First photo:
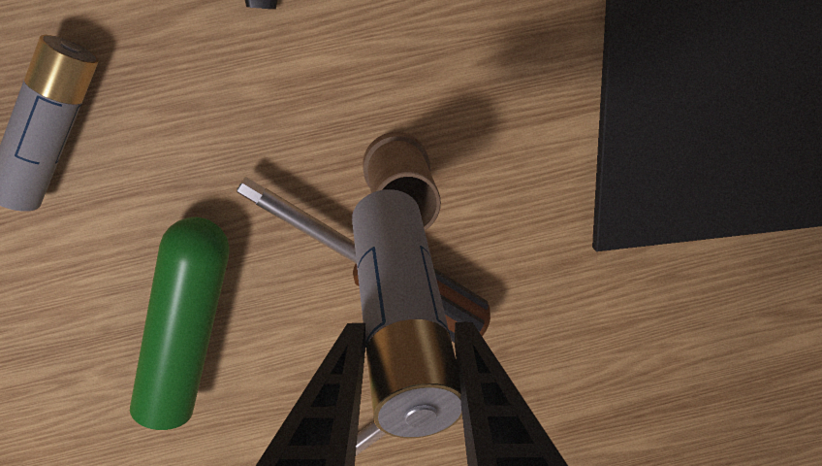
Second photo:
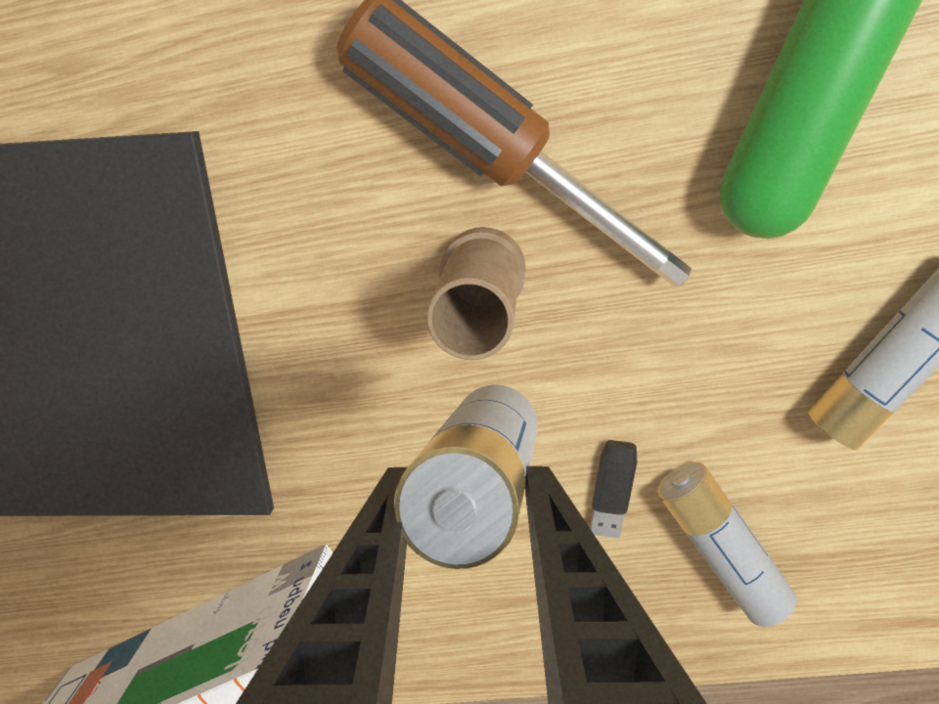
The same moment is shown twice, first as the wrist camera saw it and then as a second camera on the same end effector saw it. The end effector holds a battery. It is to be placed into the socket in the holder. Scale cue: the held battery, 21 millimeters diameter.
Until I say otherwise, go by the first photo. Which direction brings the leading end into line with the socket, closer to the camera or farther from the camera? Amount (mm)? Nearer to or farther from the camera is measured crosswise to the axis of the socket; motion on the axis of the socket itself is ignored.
farther, 14.3 mm
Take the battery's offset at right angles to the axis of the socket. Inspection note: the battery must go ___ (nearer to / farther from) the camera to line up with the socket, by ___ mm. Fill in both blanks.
Farther from, 14.3 mm
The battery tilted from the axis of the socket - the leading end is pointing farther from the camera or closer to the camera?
closer
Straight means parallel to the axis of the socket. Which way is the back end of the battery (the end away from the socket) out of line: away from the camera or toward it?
Away from the camera
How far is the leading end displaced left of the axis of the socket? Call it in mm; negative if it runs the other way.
+7.8
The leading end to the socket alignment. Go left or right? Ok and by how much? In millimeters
right, 7.8 mm
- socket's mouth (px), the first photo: (407, 205)
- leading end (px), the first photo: (386, 216)
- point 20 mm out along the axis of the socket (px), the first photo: (412, 225)
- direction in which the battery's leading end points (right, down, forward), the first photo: [-0.14, -0.65, 0.75]
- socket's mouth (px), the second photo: (469, 320)
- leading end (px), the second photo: (496, 425)
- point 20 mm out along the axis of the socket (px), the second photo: (463, 346)
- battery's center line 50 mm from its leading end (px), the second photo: (470, 477)
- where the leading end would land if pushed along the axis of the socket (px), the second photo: (504, 359)
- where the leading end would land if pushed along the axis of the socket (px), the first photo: (378, 174)
